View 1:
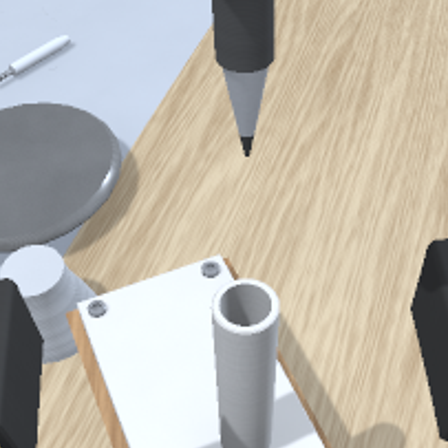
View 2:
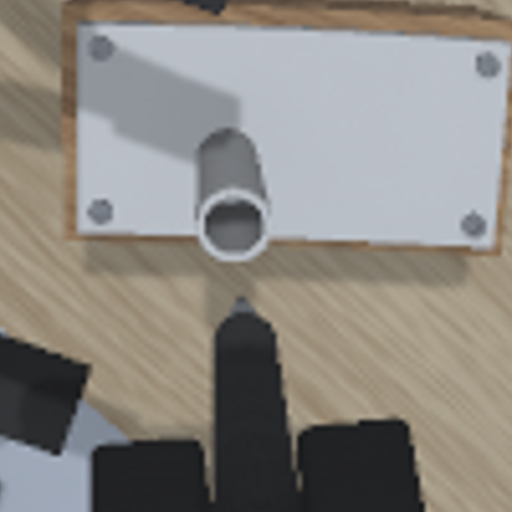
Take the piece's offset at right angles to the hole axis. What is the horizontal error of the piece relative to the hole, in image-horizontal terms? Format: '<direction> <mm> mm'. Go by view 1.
right 1 mm

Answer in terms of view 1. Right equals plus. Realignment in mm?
-1 mm
